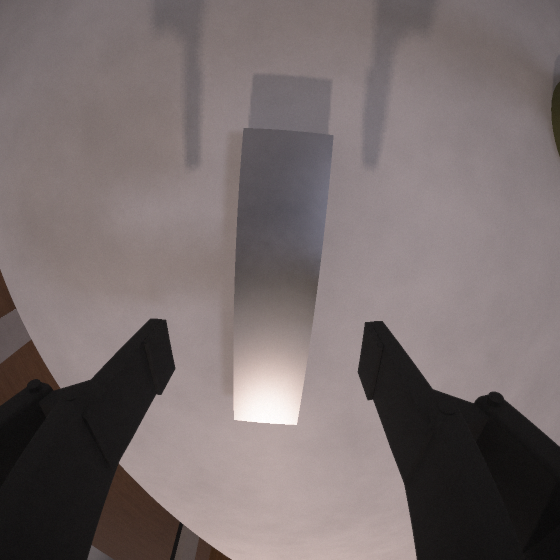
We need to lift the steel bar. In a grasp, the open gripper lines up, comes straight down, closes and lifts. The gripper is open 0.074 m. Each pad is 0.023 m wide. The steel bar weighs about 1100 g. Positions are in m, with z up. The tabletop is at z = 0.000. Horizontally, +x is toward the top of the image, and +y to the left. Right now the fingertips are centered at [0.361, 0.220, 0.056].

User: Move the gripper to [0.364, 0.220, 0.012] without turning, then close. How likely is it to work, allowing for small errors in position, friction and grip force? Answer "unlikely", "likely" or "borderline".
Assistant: likely

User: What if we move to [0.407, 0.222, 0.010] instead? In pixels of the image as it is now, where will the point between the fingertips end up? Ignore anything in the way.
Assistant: [264, 213]

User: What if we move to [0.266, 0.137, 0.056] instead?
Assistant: [407, 473]
